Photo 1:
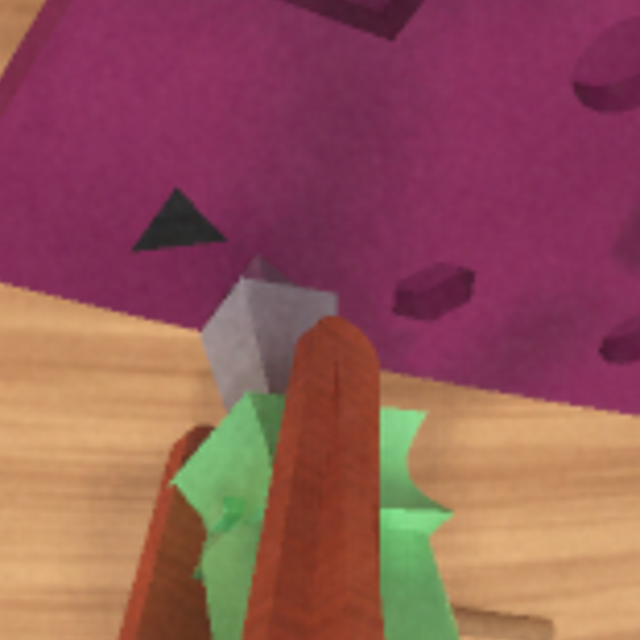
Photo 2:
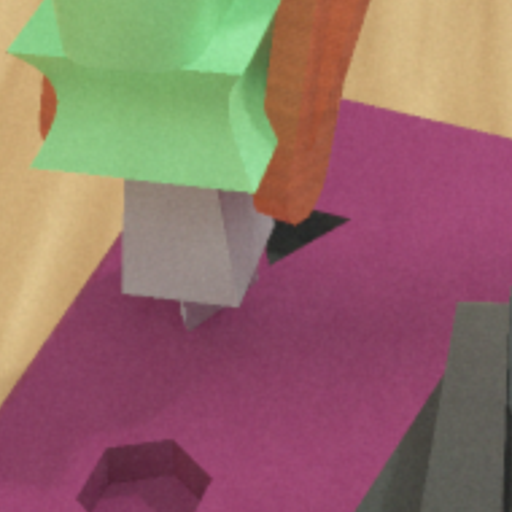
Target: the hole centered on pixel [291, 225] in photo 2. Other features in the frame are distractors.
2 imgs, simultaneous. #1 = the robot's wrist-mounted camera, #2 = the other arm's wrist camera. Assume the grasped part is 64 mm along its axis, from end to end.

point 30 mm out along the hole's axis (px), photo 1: [223, 429]
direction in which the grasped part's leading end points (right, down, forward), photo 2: [0.01, 0.85, 0.53]
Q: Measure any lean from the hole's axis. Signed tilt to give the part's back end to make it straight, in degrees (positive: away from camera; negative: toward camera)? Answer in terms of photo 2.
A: -2°
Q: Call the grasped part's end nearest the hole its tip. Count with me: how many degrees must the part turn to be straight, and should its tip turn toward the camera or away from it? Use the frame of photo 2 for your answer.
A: 2 degrees, away from the camera.
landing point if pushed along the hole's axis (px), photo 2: [205, 299]
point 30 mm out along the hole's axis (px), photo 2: [298, 9]
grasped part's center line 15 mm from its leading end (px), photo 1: [280, 379]
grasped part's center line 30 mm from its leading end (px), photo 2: [175, 66]
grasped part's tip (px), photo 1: [260, 280]
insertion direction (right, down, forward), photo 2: [-0.09, 0.83, 0.54]
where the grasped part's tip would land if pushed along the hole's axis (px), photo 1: [259, 276]
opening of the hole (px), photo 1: [178, 227]
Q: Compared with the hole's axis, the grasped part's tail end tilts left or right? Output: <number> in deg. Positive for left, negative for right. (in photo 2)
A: +5
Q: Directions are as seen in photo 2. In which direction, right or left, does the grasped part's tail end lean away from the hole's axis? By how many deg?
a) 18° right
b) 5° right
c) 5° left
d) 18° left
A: c
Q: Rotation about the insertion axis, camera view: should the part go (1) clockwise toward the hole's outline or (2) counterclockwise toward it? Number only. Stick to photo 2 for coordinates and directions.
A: 1
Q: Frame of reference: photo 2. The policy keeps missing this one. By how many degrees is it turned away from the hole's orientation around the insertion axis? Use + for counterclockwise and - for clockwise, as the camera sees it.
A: 5°
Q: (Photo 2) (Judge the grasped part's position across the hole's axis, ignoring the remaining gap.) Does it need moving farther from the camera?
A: Yes.
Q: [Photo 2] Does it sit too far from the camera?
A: No.
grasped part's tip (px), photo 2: [205, 295]
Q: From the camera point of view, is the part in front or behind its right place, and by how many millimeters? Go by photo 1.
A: Behind, 12.3 mm
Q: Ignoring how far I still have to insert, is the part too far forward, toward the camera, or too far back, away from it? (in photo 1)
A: It's too far back.
